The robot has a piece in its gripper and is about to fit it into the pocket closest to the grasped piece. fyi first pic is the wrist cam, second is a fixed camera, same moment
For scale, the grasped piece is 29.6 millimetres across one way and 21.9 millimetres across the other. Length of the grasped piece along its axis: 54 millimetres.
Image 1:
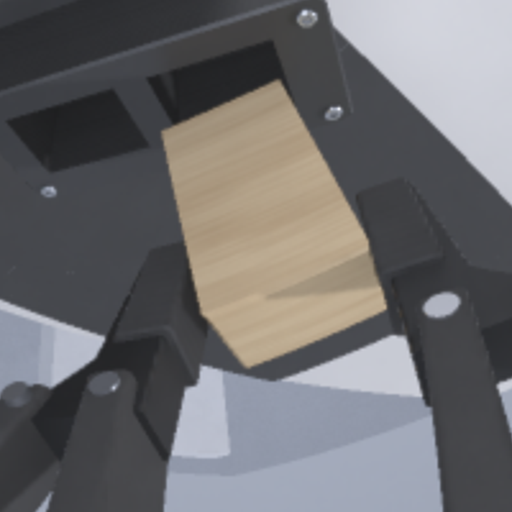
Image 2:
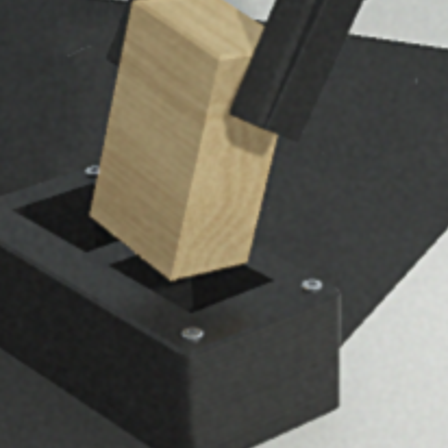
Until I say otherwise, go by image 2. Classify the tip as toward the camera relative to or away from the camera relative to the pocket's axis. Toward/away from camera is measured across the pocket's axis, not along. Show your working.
Image 2: tip at [167, 241], pocket at [190, 272]
Image 1: tip at [235, 137], pocket at [223, 92]
Let g be the gap along the axis, d the offset away from image 2's camera, and s the offset to the right in image 2
s ≈ -4.9 mm
In image 2 it looks 7.1 mm out along the axis: 0.89 g + 0.45 d = 7.1
In image 1 it looks 1.4 mm across the axis (right is positive): -0.91 d + 0.41 s = 1.4
Solving: g = 9.9 mm, d = -3.7 mm
Answer: toward

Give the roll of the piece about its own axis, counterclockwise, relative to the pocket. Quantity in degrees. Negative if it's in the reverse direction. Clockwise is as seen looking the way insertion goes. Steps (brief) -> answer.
Across its tip, its midline runs from [131, 249] to [202, 234]
Matched to the pocket, that would run from [130, 248] to [202, 234]
So it's rolled about 1° counterclockwise
Answer: 1

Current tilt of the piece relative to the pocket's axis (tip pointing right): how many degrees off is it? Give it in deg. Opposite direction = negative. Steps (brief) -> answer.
Tip at [167, 241]
50 mm back along its center line: [212, 38]
If it were straight, that would be at [158, 30]
The difference has a component of 52.9 px right
At about 4.72 px/mm, that's 52.9 / 4.72 = 11.2 mm
Its tail end leans asin(11.2 / 50) = 13° that way, so its tip points left
Answer: -13

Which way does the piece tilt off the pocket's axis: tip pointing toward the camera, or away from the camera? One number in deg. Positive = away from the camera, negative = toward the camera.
3
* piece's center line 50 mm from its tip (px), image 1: [297, 299]
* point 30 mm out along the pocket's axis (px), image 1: [237, 191]
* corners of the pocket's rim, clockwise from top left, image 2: [107, 265], [189, 235], [274, 280], [191, 313]
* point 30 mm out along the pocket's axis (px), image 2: [186, 151]
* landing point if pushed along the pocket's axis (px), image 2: [169, 281]
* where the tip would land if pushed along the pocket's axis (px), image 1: [231, 108]
